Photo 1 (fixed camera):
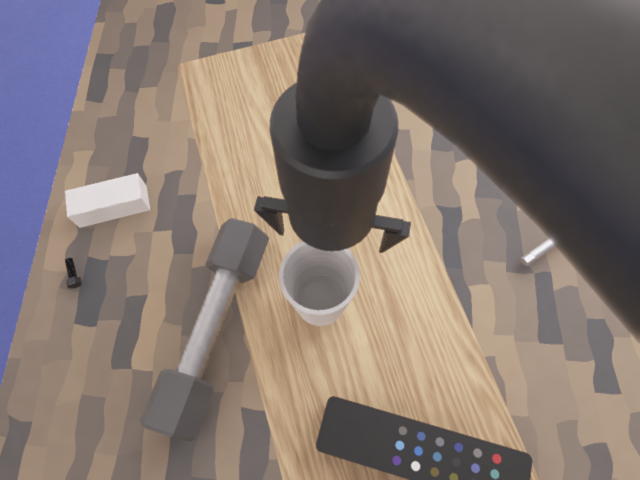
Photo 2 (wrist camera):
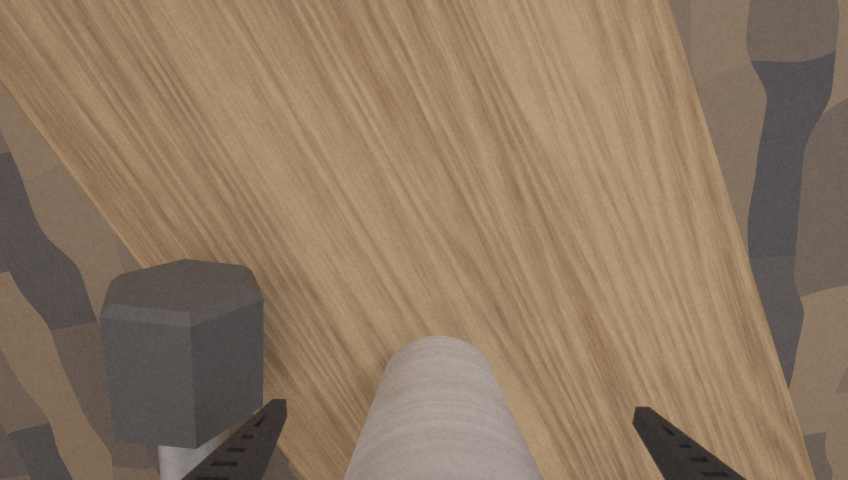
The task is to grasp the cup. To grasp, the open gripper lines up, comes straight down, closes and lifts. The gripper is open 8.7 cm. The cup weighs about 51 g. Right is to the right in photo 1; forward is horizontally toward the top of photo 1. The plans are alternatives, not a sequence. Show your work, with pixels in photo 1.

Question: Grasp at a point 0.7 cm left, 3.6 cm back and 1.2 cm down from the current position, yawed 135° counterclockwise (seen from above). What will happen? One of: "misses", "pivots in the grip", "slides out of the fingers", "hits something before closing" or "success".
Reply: Open fingertips: (296, 247) and (351, 324)
Their height above the table: 5.2 cm
Way in: clear.
The fingers overlap it by 3.1 cm from their tips.
Width at the pads: 6.7 cm
Once gripped, the pads press on it head-on.
Weight: about 51 g
Center of mass: (320, 290), 0.4 cm horizontally from the middle of where it's gripped
The pads can hold that.
Answer: success

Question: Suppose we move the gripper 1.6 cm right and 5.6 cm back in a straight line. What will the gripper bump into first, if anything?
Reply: Path of the gripper's tip: (331, 241) to (350, 301)
Height above the table: 6.4 cm to 6.4 cm
After 2.4 cm, a finger hits the cup at (288, 252).
Answer: The cup

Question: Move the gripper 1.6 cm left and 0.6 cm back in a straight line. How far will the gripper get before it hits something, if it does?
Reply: Path of the gripper's tip: (331, 241) to (313, 248)
Height above the table: 6.4 cm to 6.4 cm
Nothing is in the way.
Answer: All the way
